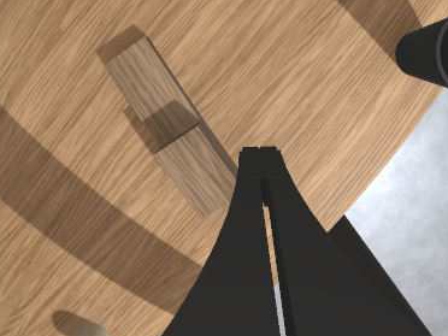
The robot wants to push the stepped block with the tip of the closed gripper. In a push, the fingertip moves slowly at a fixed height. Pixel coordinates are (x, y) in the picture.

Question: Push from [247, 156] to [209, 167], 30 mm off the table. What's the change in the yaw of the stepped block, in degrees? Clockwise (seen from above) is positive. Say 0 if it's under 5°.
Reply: 17
